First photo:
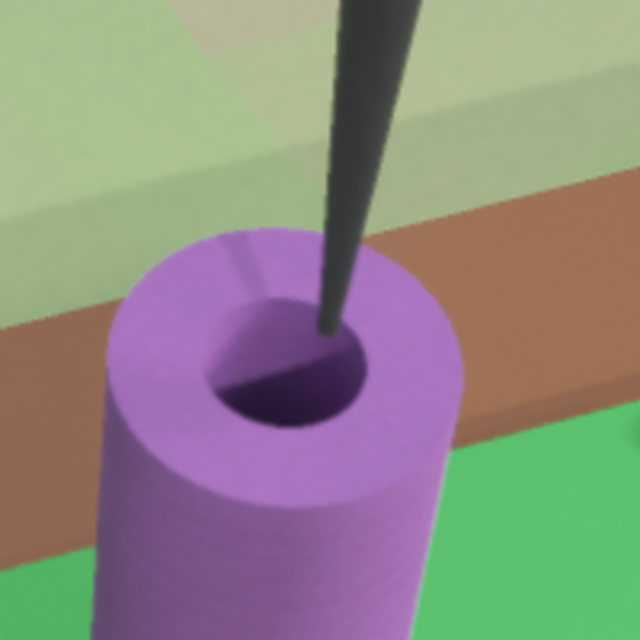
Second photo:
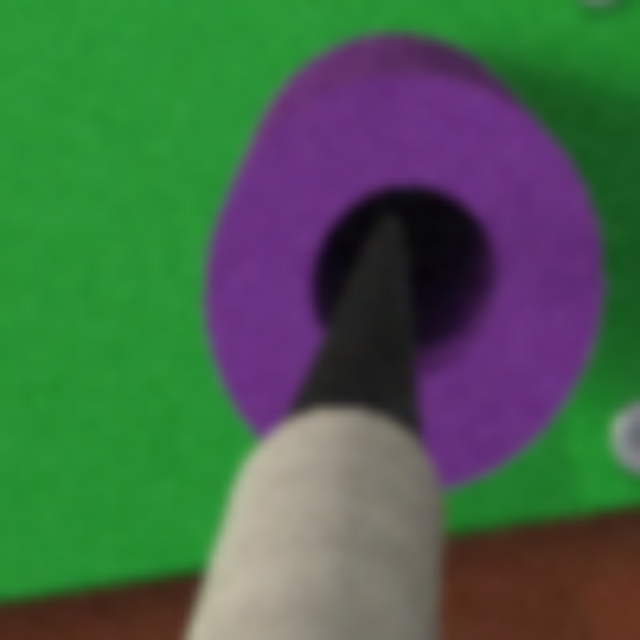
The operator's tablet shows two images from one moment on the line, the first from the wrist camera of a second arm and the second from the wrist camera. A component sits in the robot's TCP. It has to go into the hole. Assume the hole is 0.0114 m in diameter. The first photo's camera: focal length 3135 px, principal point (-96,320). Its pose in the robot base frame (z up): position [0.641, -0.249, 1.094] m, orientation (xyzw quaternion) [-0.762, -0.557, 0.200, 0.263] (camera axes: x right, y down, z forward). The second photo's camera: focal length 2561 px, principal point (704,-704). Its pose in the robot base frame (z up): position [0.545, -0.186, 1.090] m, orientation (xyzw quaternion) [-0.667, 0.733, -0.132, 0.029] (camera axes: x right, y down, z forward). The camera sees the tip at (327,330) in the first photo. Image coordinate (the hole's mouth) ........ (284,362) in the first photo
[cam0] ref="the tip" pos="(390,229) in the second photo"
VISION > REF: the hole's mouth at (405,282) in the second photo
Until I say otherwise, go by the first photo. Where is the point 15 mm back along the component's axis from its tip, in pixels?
(355,158)

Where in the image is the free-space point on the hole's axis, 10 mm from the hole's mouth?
(296,269)

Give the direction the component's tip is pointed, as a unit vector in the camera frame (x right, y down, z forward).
[-0.02, 0.72, 0.70]

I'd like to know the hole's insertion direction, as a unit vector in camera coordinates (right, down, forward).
[0.01, 0.62, 0.78]

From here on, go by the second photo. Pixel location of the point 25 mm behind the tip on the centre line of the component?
(367,355)

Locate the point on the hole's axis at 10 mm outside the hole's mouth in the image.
(408,306)

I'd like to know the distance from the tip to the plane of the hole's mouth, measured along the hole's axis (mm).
8.2

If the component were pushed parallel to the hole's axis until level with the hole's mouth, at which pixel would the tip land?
(388,213)

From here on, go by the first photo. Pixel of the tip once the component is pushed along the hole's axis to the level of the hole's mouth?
(316,405)

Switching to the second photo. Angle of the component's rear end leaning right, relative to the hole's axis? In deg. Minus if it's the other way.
-3

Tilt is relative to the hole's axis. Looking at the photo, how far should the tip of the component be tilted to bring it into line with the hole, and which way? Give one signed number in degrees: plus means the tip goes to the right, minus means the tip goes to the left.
-3°

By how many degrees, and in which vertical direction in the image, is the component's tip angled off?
7° up

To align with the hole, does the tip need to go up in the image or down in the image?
Down

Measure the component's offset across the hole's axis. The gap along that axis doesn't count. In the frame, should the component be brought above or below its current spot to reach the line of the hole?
Below

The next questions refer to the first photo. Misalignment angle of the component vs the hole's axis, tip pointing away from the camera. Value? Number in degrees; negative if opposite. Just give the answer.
-7

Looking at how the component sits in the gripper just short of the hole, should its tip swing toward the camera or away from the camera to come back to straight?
Its tip should swing 7° away from the camera.
